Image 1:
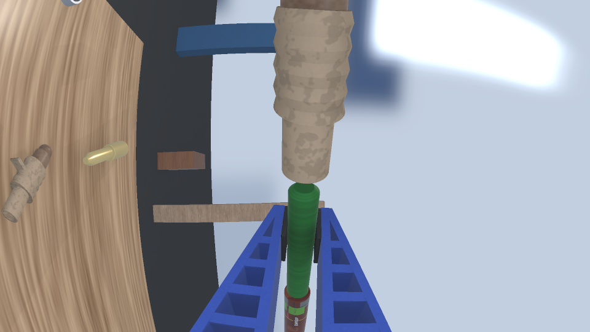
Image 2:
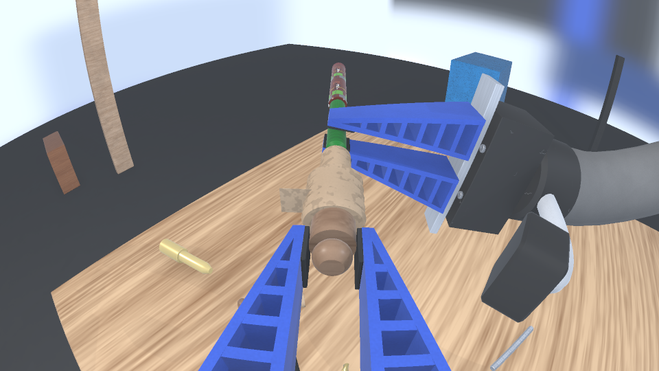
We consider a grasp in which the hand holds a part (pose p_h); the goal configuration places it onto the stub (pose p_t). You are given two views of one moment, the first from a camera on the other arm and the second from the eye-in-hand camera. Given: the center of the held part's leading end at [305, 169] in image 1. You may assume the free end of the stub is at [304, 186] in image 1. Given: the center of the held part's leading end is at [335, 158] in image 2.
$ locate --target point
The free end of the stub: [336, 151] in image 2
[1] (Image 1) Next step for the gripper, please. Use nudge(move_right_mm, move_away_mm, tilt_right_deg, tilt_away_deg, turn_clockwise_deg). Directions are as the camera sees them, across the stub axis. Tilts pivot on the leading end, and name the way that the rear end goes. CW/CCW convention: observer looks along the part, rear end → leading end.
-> nudge(0.0, 0.0, 0, 0, 0)
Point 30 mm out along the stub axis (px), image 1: [309, 101]
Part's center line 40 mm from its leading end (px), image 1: [312, 41]
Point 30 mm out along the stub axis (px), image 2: [334, 184]
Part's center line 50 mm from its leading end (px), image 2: [333, 226]
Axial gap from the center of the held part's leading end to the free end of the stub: 7.0 mm
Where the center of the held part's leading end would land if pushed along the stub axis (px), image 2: [336, 151]
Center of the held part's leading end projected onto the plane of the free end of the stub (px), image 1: [304, 186]
